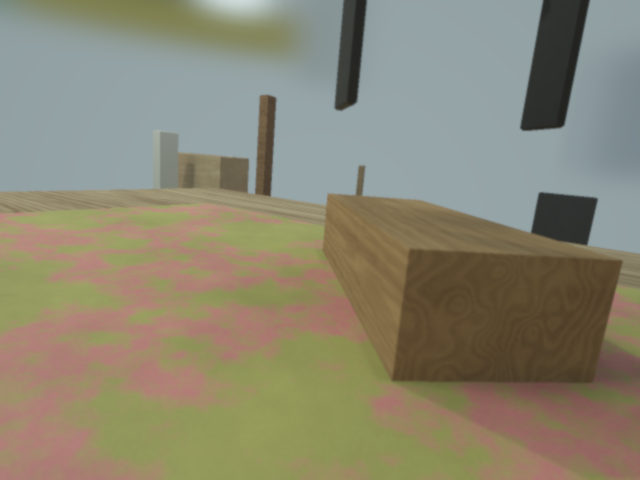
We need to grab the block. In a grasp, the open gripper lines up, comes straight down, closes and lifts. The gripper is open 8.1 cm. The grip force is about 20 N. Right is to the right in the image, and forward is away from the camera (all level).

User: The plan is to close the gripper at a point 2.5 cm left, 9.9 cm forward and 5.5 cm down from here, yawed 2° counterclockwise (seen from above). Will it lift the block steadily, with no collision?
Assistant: No
